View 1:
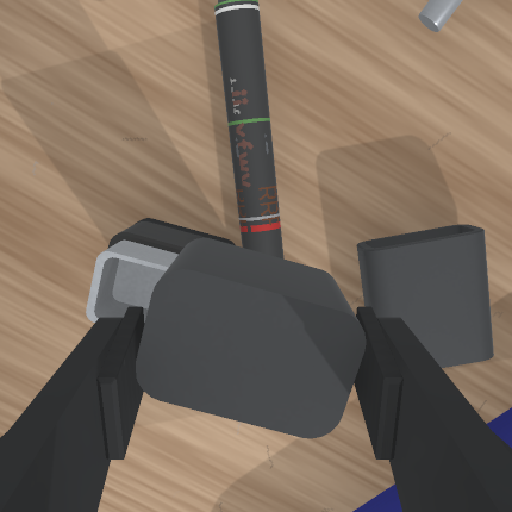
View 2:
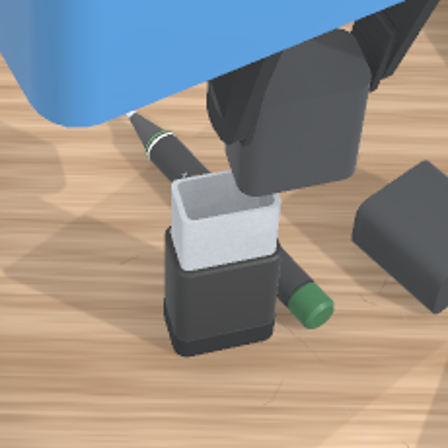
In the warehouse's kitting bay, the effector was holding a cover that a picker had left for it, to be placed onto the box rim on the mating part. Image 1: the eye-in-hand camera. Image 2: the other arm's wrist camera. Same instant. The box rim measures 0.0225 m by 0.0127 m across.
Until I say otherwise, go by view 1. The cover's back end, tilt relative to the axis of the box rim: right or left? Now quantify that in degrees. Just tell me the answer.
Left, 1.4°

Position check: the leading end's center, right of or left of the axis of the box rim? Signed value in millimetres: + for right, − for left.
16.5

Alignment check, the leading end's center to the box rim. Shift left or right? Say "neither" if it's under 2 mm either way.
Left

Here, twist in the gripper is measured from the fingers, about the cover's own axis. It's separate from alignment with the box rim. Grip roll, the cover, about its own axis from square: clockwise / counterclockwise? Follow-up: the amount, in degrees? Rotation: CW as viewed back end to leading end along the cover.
Clockwise, 15.4°
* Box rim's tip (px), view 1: (155, 301)
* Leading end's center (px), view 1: (251, 303)
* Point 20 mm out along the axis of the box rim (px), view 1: (137, 329)
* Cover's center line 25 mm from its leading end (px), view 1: (250, 346)
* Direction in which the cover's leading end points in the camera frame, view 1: [0.01, -0.30, 0.95]
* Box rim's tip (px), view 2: (225, 193)
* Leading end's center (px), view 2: (290, 158)
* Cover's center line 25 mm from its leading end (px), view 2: (298, 82)
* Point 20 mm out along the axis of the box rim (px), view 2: (229, 132)
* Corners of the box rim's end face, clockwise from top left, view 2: (169, 181), (266, 162), (283, 206), (183, 225)
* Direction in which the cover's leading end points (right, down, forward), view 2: [-0.02, 0.59, 0.80]
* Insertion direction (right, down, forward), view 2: [-0.03, 0.62, 0.79]
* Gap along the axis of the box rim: 2.4 mm
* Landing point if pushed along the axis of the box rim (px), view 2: (289, 165)
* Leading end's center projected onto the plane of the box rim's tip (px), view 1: (251, 301)

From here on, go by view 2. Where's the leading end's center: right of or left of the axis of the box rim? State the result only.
Right

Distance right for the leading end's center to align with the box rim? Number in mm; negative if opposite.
-13.4

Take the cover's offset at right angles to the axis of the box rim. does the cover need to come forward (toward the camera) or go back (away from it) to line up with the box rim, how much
forward, 9.6 mm

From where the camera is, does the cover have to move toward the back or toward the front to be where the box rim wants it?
front
